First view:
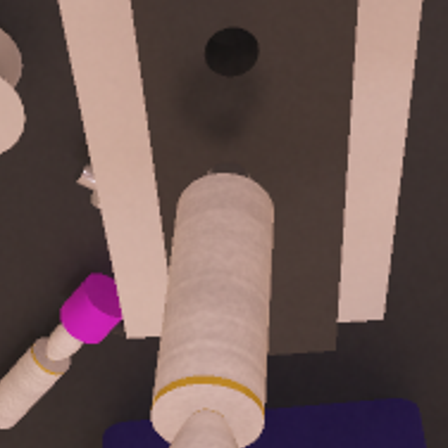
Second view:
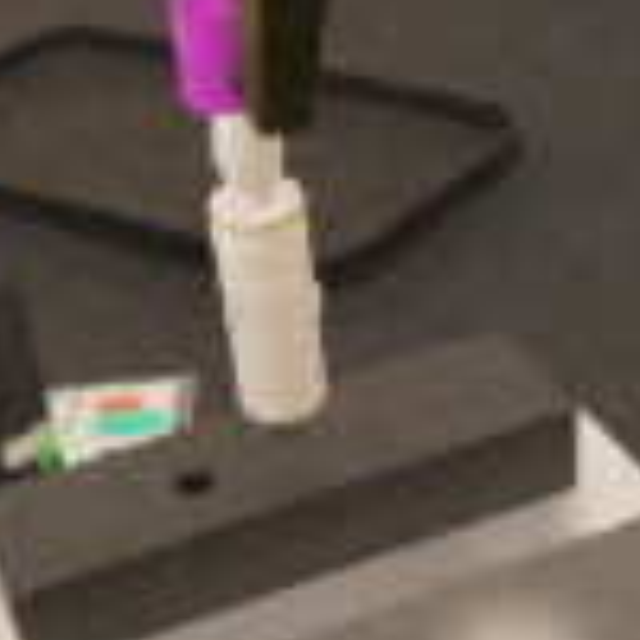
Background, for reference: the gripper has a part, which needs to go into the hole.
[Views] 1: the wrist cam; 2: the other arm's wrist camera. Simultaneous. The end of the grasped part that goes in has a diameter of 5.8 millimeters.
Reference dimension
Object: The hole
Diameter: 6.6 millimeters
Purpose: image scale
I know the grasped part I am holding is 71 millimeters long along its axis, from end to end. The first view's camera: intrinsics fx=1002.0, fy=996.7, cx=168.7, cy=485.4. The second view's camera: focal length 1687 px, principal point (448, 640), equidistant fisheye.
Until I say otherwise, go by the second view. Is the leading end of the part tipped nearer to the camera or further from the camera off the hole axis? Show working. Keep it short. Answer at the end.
Leading end at (288, 428)
50 mm back along its center line: (246, 135)
If it were straight, that would be at (246, 117)
The difference has a component of 16.7 px nearer to the camera
At about 3.18 px/mm, that's 16.7 / 3.18 = 5.3 mm
Its back end leans asin(5.3 / 50) = 6° that way, so its leading end points further from the camera
Answer: further

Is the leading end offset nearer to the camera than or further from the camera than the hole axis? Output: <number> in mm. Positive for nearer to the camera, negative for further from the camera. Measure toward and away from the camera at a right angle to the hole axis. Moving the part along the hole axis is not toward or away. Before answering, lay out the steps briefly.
The second view: leading end at (288, 428), hole at (195, 483)
The first view: leading end at (228, 179), hole at (231, 52)
Let g be the gap along the axis, d the offset away from the second view's camera, and s the offset to the right in the second view
s ≈ 14.7 mm
In the second view it looks 5.3 mm out along the axis: 0.81 g + 0.59 d - 0.02 s = 5.3
In the first view it looks -1.7 mm across the axis (right is positive): 0.96 d - 0.28 s = -1.7
Solving: g = 5.1 mm, d = 2.5 mm
Answer: -2.5

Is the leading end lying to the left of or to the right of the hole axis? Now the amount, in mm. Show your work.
Leading end at (288, 428), hole at (195, 483)
Gap along the axis ≈ 5.2 mm
Pushed straight in, it lands at (292, 457)
Its miss has a component of 99.9 px to the right
Scale that way ≈ 6.81 px/mm
Offset = 99.9 / 6.81 = 14.7 mm
Answer: 14.7 mm right

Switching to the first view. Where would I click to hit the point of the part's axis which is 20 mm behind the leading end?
(218, 288)

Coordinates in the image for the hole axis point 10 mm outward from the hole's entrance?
(235, 105)

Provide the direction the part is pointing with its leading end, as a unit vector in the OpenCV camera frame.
[0.09, -0.83, 0.56]

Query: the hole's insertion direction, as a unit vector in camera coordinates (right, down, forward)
[-0.01, -0.84, 0.54]

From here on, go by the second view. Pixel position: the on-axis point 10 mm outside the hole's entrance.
(185, 427)

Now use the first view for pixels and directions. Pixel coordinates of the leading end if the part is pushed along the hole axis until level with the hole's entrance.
(226, 153)

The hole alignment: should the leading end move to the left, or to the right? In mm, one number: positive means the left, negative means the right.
-1.6
